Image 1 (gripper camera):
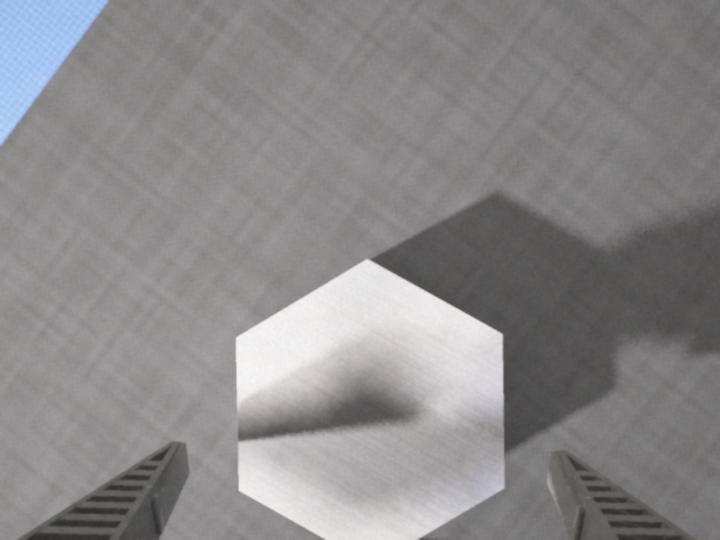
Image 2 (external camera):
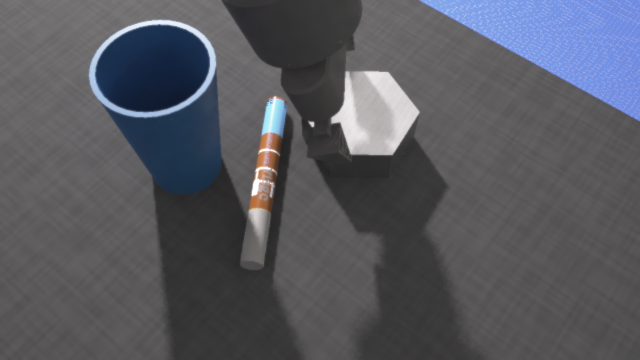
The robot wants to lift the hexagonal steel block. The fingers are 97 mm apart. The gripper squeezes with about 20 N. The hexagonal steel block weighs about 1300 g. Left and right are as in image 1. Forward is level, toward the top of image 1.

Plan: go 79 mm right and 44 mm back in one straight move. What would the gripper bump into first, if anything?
The cup
